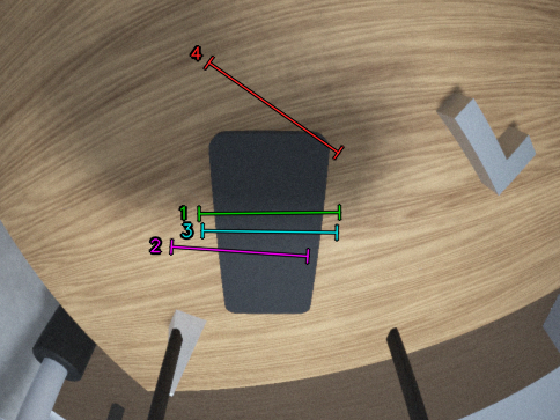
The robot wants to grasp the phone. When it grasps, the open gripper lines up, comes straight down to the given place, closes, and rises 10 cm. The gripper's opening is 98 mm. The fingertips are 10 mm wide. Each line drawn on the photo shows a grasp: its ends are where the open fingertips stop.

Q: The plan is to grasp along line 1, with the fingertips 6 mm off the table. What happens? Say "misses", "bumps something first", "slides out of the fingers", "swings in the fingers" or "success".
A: success
